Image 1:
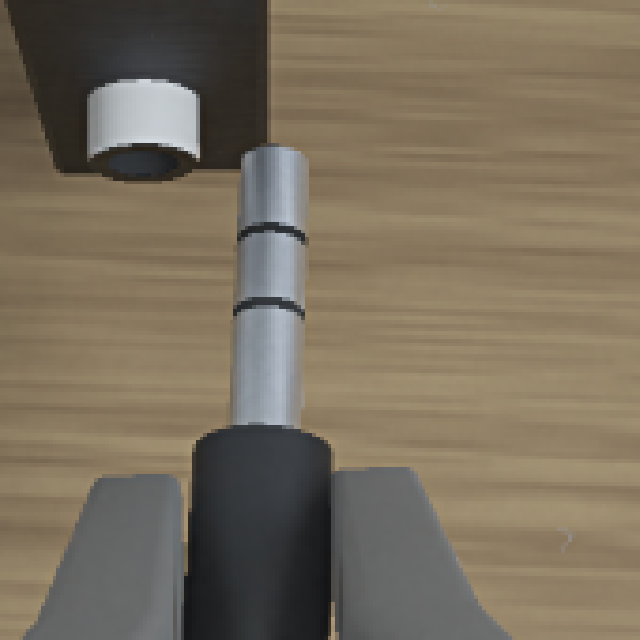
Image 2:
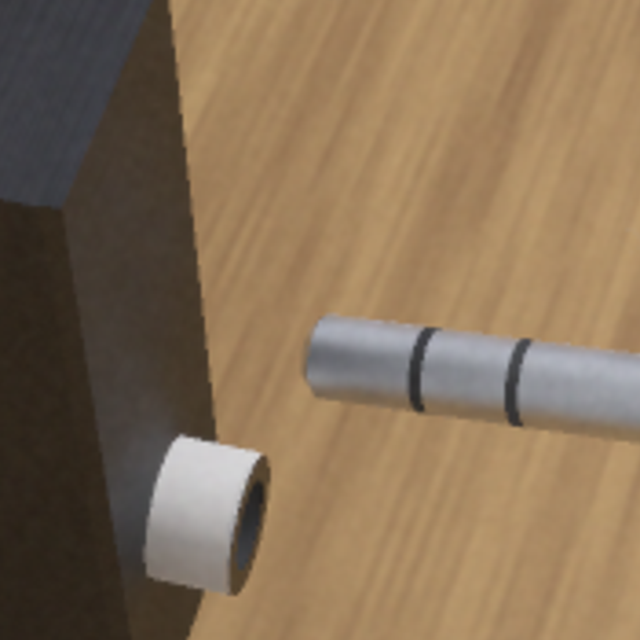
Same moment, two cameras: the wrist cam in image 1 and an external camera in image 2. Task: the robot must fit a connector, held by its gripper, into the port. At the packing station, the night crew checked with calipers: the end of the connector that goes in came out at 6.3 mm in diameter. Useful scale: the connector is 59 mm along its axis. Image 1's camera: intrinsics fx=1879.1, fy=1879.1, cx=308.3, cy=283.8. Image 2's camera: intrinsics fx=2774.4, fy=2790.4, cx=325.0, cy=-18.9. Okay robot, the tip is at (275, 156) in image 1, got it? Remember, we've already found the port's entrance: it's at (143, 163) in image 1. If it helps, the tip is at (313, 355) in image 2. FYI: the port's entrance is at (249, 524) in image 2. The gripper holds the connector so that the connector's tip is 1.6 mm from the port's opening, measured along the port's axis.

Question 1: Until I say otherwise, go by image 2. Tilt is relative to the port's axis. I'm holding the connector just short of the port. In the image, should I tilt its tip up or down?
Up
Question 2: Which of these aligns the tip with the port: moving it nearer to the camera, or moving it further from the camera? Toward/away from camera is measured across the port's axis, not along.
Nearer
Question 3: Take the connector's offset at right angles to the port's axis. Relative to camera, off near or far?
Far
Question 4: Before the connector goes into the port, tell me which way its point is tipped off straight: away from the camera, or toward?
Away
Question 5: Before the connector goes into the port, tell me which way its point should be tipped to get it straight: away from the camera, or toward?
Toward
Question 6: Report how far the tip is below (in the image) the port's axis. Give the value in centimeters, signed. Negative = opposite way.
-1.31
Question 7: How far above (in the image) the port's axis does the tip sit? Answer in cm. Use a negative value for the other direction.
1.31
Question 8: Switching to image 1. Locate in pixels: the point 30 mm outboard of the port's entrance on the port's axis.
(147, 473)
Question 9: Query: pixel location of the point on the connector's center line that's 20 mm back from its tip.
(267, 349)
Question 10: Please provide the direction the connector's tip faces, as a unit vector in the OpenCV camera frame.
[0.03, -0.87, 0.48]
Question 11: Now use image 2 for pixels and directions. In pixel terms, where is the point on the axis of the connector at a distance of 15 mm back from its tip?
(500, 380)
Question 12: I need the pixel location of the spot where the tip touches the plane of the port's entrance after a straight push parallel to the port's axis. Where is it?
(292, 350)
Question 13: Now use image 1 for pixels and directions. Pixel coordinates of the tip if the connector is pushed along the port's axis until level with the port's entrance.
(274, 140)
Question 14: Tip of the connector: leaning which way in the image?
Right
